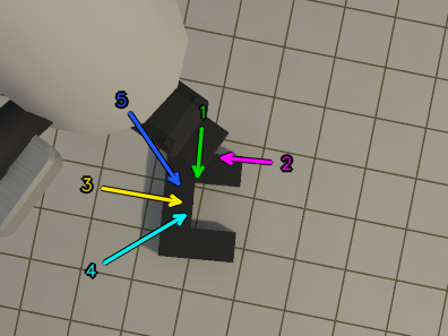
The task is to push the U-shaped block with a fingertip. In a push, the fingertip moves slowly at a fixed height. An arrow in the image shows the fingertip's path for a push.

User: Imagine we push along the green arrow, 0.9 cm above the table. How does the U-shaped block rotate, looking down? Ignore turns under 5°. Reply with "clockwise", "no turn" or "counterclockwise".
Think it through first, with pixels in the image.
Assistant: The push goes from (201, 128) to (197, 175).
In the image, it goes mostly down.
The center of mass is at (195, 205).
The push's line passes through the center of mass.
Pushing down, through the center of mass, slides it with almost no turn.
Answer: no turn
